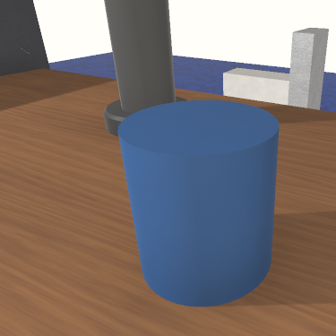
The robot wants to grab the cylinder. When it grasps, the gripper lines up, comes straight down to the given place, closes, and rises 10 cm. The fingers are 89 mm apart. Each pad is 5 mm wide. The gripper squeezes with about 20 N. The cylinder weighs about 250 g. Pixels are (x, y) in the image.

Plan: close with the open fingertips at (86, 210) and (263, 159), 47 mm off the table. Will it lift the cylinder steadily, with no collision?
Yes
